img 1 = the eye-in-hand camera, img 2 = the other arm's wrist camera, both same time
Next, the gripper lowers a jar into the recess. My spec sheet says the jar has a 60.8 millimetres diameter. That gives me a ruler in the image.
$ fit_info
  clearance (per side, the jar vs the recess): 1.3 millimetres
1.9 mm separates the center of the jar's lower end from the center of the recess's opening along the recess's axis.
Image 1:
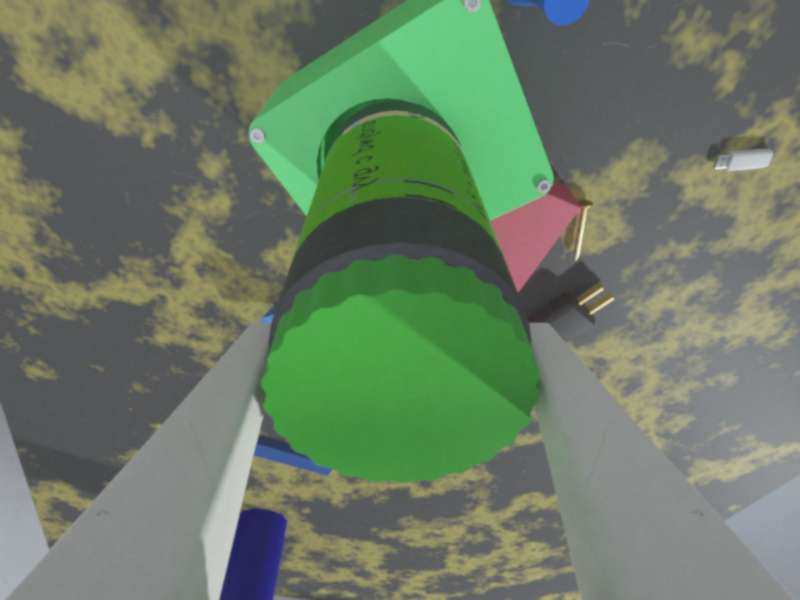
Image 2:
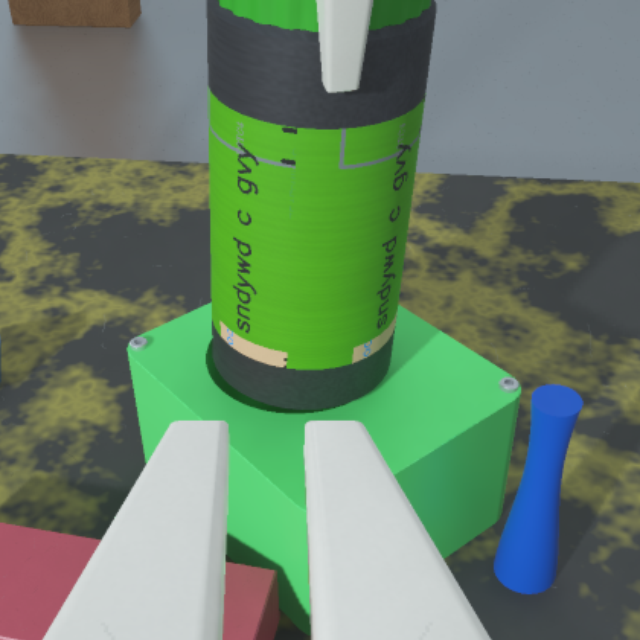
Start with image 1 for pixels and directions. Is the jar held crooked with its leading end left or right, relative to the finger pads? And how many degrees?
Left, 0.9°
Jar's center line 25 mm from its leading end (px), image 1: (396, 194)
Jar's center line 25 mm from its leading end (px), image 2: (304, 294)
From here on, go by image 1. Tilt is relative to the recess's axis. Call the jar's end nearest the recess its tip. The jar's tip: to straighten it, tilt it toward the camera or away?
Toward, by 3.5°.
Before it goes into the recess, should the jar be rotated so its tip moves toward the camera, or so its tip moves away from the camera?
It should be rotated so its tip moves toward the camera.
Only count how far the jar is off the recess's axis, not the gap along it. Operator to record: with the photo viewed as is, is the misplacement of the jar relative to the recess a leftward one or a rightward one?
Rightward
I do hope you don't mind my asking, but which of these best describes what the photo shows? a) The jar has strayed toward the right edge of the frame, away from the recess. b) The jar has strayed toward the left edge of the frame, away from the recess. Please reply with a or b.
a
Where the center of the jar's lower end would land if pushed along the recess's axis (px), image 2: (301, 359)
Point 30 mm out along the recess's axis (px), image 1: (386, 203)
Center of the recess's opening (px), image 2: (296, 353)
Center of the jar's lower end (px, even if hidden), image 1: (395, 172)
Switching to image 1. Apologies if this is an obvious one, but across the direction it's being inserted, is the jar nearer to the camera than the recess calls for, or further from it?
nearer
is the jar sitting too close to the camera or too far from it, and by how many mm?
too close to the camera, 1.0 mm
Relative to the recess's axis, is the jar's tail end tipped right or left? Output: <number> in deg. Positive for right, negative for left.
0.8
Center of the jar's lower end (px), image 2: (301, 354)
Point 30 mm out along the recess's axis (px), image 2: (295, 280)
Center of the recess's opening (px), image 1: (387, 172)
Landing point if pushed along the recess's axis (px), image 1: (395, 170)
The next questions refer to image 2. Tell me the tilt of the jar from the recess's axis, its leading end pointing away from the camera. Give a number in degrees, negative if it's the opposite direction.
0.4
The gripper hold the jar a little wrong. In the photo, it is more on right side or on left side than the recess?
Right side
